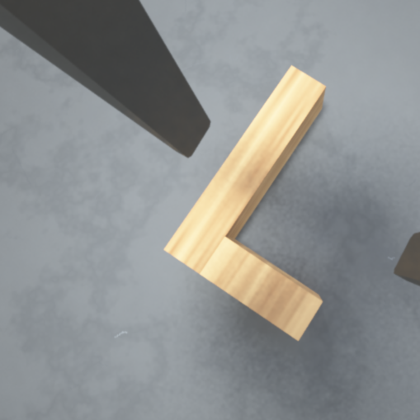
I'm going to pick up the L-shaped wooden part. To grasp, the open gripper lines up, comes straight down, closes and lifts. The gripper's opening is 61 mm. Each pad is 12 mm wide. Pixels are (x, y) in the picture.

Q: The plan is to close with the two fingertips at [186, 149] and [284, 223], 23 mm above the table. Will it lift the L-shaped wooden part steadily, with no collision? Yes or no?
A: Yes
